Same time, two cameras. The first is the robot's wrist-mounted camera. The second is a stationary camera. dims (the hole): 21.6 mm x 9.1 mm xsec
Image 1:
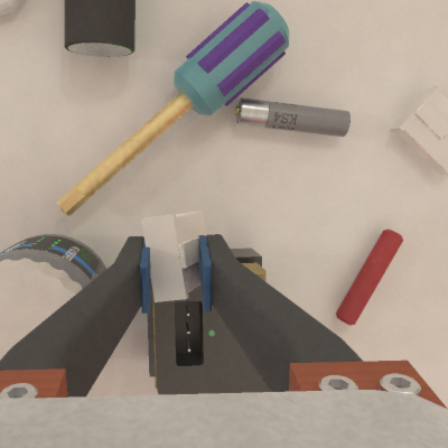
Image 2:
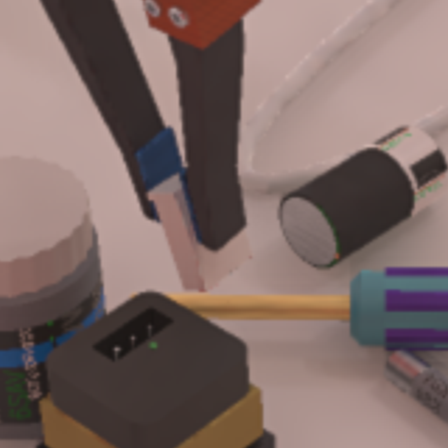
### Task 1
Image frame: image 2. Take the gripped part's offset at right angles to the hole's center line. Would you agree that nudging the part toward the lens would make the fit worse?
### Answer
No

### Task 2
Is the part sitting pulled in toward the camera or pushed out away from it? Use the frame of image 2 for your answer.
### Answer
Pushed out away from the camera, 18.3 mm.

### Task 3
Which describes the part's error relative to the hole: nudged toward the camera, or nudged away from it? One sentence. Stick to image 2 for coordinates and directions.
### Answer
It's nudged away from the camera.

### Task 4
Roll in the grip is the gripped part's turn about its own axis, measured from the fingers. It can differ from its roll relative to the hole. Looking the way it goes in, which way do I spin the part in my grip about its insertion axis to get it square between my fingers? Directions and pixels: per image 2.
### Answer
Clockwise

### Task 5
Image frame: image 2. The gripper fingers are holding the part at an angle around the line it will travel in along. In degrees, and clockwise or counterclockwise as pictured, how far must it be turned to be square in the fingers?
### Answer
8.3 degrees, clockwise

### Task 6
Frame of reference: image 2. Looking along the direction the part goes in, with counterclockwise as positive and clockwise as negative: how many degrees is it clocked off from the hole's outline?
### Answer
8.2°

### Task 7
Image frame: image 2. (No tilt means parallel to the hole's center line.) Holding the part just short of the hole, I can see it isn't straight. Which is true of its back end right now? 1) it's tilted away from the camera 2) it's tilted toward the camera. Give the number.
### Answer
1

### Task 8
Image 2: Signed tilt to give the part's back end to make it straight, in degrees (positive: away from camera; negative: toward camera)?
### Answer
-17.1°

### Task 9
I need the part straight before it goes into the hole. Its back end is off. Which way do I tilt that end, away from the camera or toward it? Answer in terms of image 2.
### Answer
Toward the camera.

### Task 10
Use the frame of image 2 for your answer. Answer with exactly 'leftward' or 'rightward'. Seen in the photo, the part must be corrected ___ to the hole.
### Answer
leftward

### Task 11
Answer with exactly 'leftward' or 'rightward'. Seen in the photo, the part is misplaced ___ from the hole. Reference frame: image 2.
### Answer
rightward

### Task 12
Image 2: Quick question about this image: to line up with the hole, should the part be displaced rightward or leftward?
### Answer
It should be displaced leftward.

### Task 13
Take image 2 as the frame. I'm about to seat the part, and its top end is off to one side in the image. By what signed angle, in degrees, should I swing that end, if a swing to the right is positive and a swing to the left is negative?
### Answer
13.2°

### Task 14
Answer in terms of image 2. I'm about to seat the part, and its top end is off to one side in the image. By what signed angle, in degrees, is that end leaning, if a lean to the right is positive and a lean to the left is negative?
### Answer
-13.2°
